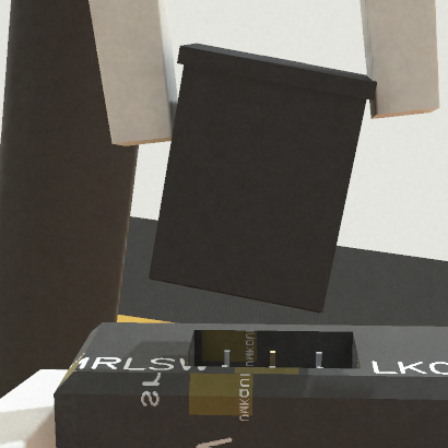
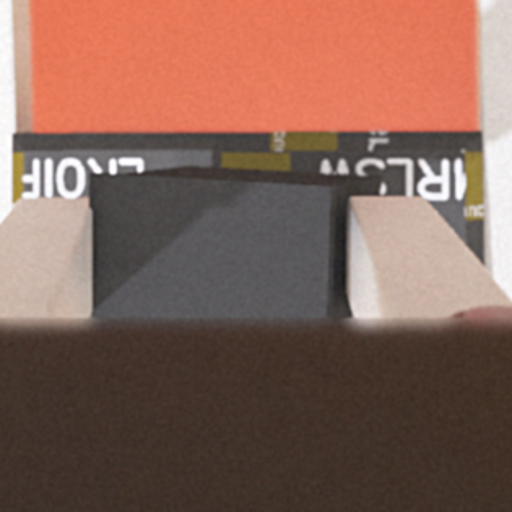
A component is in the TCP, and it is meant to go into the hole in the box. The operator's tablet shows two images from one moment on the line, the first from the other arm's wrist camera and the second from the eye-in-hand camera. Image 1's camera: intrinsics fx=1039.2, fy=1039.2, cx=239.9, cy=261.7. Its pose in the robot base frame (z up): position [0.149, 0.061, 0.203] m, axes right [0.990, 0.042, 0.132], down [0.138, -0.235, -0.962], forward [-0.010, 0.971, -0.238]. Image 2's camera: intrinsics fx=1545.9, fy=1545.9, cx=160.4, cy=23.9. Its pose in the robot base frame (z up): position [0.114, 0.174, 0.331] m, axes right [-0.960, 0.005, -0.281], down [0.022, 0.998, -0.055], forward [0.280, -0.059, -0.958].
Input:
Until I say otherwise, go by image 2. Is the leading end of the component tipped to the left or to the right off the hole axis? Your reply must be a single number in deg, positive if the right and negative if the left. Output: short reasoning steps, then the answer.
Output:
Leading end at [281, 239]
20 mm back along its center line: [228, 256]
If it were straight, that would be at [265, 256]
The difference has a component of 37.9 px to the left
At about 10.7 px/mm, that's 37.9 / 10.7 = 3.5 mm
Its back end leans asin(3.5 / 20) = 10° that way, so its leading end points to the right
=> 10

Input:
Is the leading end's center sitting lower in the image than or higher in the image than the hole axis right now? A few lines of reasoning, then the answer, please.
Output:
Leading end at [281, 239], hole at [250, 239]
Gap along the axis ≈ 8.9 mm
Pushed straight in, it lands at [287, 233]
Its miss has a component of 6.6 px toward the top of the picture
Scale that way ≈ 9.02 px/mm
Offset = 6.6 / 9.02 = 0.7 mm
=> higher

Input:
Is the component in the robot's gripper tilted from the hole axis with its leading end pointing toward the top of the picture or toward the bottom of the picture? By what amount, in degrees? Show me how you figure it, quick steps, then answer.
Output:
Leading end at [281, 239]
20 mm back along its center line: [228, 256]
If it were straight, that would be at [265, 256]
The difference has a component of 0.8 px toward the bottom of the picture
At about 10.81 px/mm, that's 0.8 / 10.81 = 0.1 mm
Its back end leans asin(0.1 / 20) = 0° that way
=> 0°

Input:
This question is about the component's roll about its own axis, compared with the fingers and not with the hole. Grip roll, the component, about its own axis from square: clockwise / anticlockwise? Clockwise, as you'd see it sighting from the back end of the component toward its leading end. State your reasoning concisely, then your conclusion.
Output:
Across its leading end, its midline runs from [279, 308] to [284, 170]
Square in the fingers, that would run from [282, 308] to [281, 170]
So it's rolled about 3° clockwise
=> clockwise
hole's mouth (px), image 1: [272, 348]
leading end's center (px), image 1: [240, 282]
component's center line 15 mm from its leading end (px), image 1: [262, 164]
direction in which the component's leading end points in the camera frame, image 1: [-0.18, 0.96, 0.24]
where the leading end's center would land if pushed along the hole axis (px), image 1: [240, 349]

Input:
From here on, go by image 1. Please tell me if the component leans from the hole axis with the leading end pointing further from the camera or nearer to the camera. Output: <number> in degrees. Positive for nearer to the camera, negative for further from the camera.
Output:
0
